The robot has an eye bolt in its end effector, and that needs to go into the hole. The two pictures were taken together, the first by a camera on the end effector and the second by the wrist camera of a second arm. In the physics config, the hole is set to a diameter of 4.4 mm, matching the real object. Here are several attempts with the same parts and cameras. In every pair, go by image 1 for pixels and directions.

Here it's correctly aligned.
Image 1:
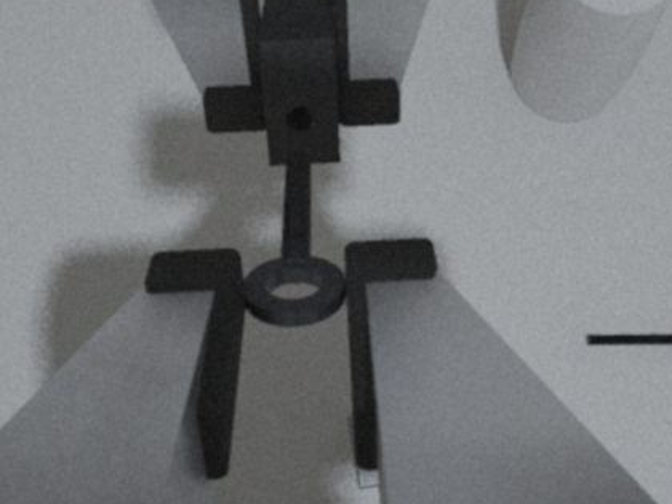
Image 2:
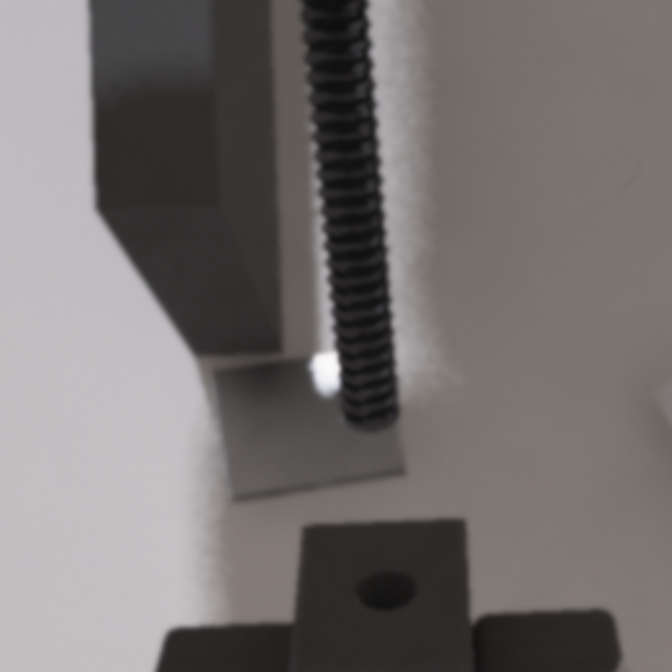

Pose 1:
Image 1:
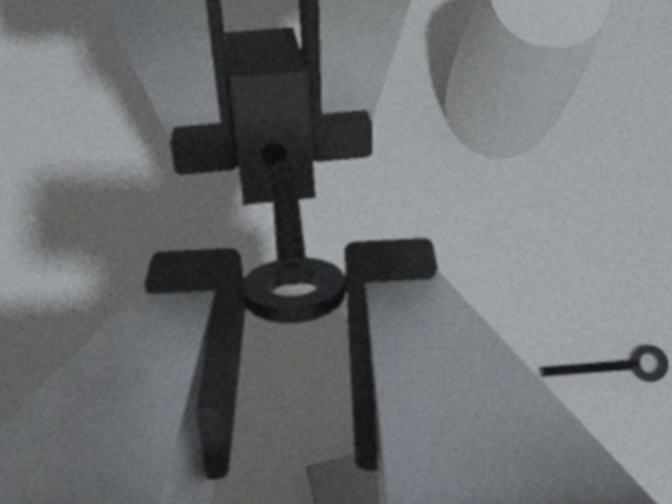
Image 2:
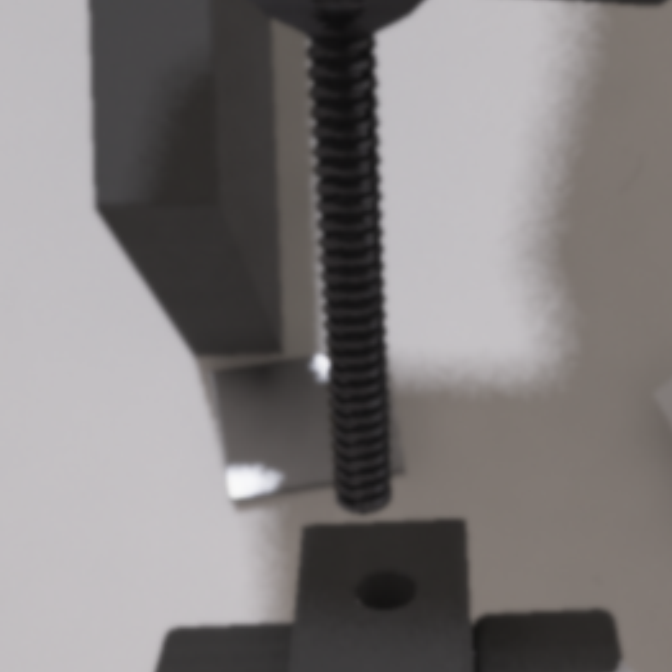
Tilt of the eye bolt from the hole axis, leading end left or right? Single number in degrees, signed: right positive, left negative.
+2

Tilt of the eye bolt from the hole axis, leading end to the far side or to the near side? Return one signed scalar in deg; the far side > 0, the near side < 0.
+1

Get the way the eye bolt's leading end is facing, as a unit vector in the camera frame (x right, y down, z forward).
[-0.11, -0.46, 0.88]

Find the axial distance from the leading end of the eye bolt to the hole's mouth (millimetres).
8.2 mm

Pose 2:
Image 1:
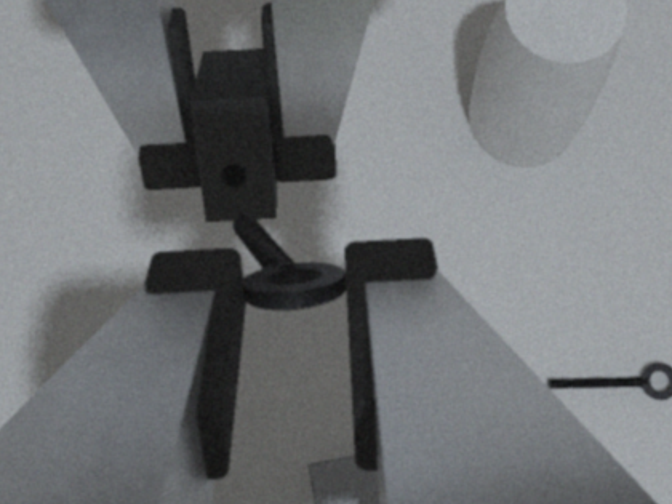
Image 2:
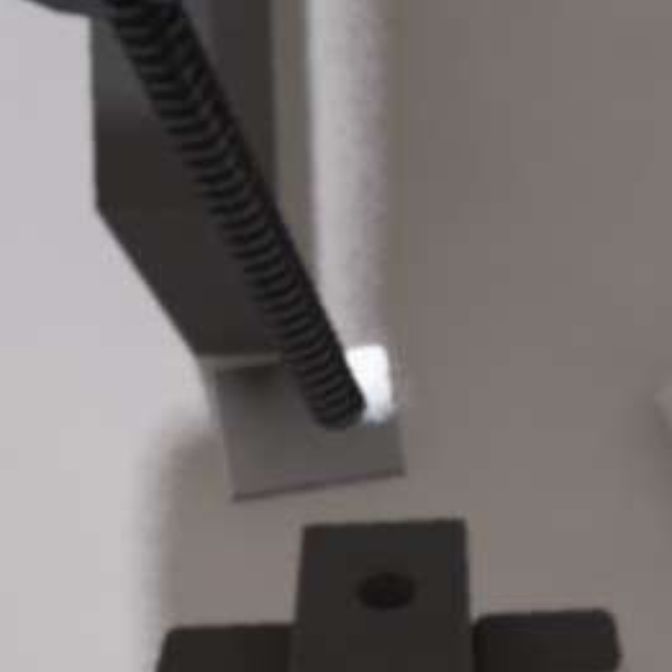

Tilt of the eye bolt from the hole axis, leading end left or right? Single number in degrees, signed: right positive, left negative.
-10

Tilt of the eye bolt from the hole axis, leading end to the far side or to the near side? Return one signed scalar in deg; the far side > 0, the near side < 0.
+17

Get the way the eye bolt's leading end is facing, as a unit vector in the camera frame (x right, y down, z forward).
[-0.28, -0.23, 0.93]

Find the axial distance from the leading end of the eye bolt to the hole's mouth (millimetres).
13.4 mm

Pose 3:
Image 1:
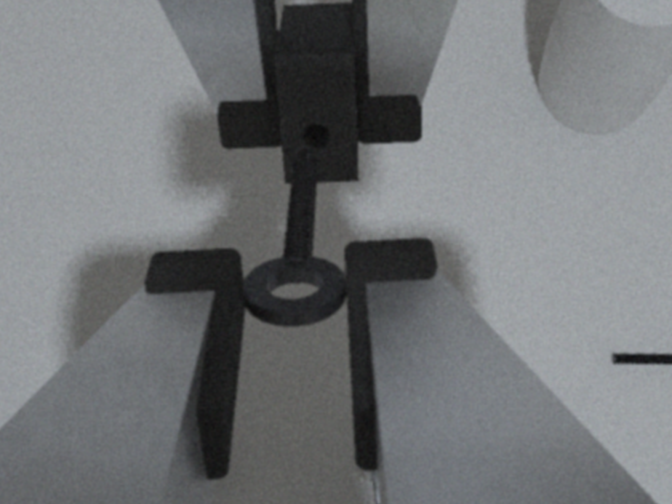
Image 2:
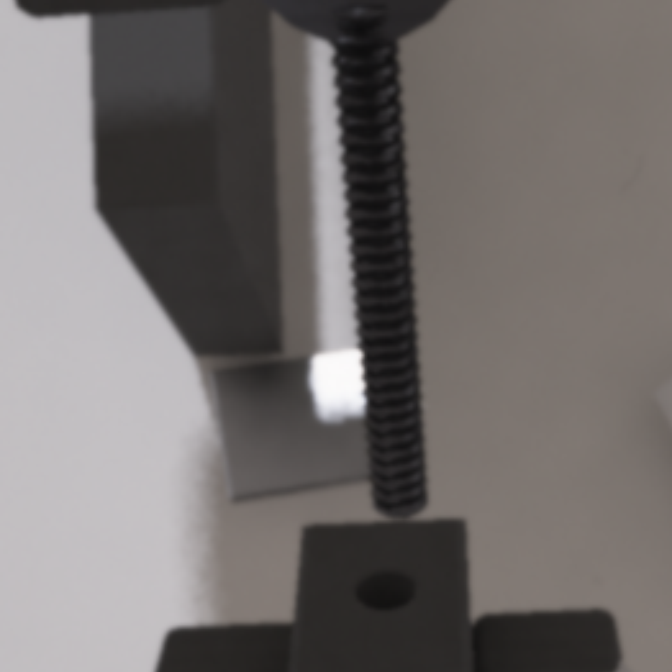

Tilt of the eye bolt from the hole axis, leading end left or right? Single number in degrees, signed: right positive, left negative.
0

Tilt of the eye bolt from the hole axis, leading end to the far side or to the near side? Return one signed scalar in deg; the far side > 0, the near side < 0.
0

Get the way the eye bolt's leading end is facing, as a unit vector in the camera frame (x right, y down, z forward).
[-0.01, -0.52, 0.85]

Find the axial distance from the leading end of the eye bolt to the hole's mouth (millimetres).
7.2 mm
